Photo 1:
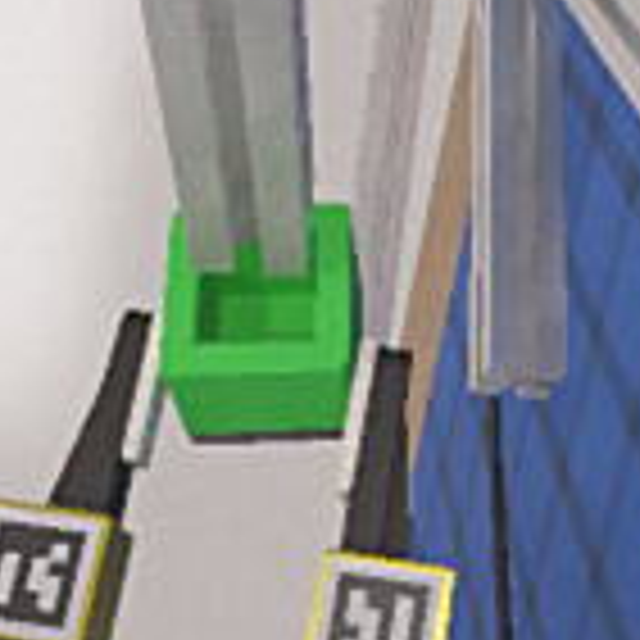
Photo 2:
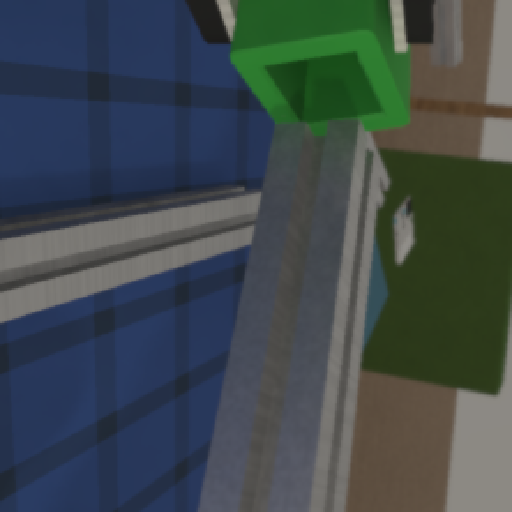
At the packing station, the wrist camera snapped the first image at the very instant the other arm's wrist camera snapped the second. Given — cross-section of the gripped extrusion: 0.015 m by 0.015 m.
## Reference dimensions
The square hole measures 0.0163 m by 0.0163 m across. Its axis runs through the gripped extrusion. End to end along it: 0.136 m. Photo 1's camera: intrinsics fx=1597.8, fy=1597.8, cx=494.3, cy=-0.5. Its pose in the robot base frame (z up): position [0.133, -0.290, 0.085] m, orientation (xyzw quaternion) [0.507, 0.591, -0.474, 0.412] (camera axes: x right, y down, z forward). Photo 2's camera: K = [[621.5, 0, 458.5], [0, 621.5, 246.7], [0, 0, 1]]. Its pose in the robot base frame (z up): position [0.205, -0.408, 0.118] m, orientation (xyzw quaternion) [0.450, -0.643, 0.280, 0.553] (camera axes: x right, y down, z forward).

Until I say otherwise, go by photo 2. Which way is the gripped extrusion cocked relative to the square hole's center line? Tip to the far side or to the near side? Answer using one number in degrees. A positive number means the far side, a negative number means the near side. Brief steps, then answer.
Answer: Tip at [330, 146]
50 mm back along its center line: [288, 428]
If it were straight, that would be at [310, 428]
The difference has a component of 1.5 px to the far side
At about 1.28 px/mm, that's 1.5 / 1.28 = 1.2 mm
Its rear end leans asin(1.2 / 50) = 1° that way, so its tip points to the near side
Answer: -1
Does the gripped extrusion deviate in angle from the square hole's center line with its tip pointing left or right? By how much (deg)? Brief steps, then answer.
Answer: Tip at [330, 146]
50 mm back along its center line: [288, 428]
If it were straight, that would be at [310, 428]
The difference has a component of 21.4 px left
At about 7.03 px/mm, that's 21.4 / 7.03 = 3.0 mm
Its rear end leans asin(3.0 / 50) = 3° that way, so its tip points right
Answer: Right, 3°
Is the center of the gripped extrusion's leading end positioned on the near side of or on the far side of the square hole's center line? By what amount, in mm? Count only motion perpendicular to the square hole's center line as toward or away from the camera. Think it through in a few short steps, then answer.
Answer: Photo 2: tip at [330, 146], square hole at [326, 93]
Photo 1: tip at [254, 223], square hole at [256, 284]
Let g be the gap along the axis, d the offset away from photo 2's camera, and s the offset to the right in photo 2
s ≈ 1.6 mm
In photo 2 it looks 9.3 mm out along the axis: 0.77 g + 0.64 d - 0.01 s = 9.3
In photo 1 it looks 1.8 mm across the axis (right is positive): 0.64 d - 0.77 s = 1.8
Solving: g = 8.2 mm, d = 4.7 mm
Answer: Far side, 4.7 mm
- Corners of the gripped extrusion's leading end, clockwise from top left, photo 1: [205, 172], [314, 177], [306, 276], [192, 271]
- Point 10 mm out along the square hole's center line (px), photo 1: [247, 250]
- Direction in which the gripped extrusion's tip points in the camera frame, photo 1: [-0.06, 0.59, 0.80]
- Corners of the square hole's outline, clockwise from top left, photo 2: [262, 69], [354, 54], [382, 115], [301, 126]
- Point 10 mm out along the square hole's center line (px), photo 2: [322, 138]
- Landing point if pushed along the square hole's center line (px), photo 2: [333, 111]
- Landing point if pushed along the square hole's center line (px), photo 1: [262, 251]
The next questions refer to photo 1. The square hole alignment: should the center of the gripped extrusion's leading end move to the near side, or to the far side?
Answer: Near side
